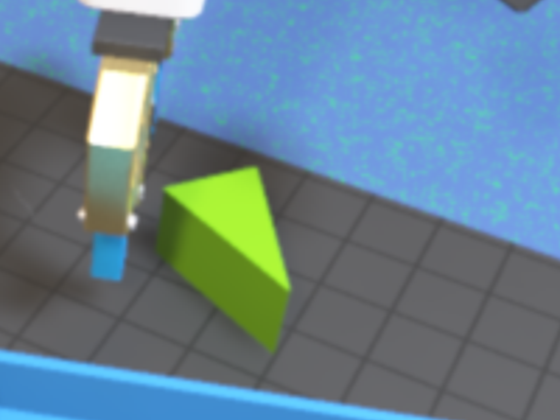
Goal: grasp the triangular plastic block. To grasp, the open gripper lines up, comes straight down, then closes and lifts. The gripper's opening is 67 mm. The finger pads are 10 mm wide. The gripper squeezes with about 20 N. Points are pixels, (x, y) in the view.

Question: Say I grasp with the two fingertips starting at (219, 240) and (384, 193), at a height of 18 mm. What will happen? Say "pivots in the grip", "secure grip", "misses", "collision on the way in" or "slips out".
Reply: collision on the way in
